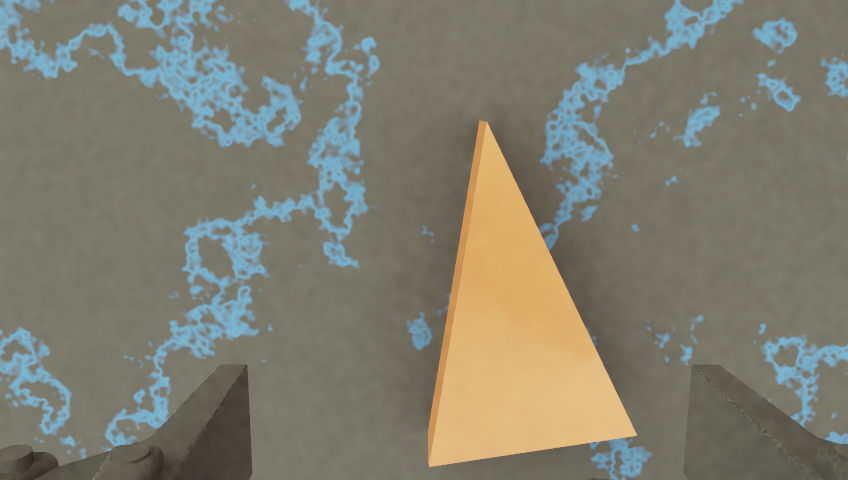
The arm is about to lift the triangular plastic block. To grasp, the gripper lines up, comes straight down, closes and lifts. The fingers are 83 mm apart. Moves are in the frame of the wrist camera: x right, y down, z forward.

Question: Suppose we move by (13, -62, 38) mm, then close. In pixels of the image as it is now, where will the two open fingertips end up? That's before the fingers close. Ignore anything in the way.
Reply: (342, 125) and (680, 126)

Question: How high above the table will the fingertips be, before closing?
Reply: 7 mm

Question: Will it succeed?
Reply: Yes
